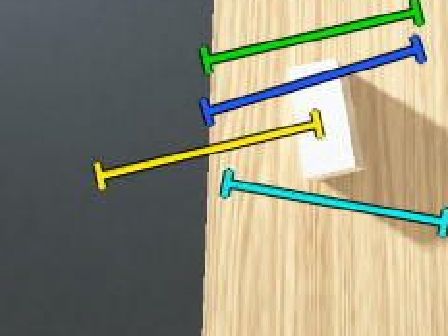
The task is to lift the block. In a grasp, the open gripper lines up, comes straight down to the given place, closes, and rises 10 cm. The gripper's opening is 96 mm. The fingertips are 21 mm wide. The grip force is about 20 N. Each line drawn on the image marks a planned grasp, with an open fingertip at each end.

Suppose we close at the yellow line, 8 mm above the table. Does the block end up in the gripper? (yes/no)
no
